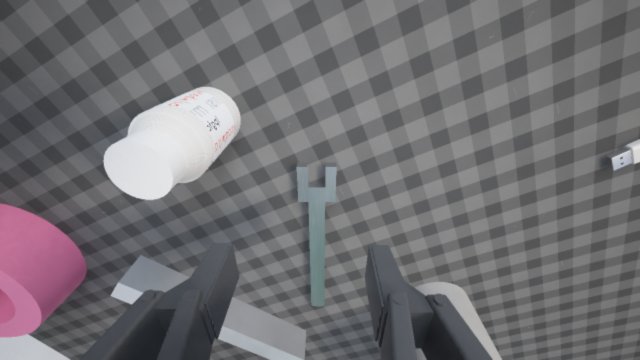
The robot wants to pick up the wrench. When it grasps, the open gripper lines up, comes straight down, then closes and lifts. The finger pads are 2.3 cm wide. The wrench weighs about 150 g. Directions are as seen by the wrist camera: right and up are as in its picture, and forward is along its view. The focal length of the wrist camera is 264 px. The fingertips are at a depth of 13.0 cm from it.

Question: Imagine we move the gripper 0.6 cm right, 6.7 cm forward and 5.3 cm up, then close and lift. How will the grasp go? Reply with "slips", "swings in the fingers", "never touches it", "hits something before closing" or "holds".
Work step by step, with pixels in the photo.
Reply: Open fingertips: (272, 162) and (358, 163)
Their height above the table: 0.5 cm
Way in: clear.
The fingers overlap it by 0.3 cm from their tips.
Width at the pads: 2.9 cm
Once gripped, the pads press on it head-on.
Weight: about 150 g
Center of mass: (317, 238), 6.9 cm horizontally from the middle of where it's gripped
The pads can hold that.
Answer: holds
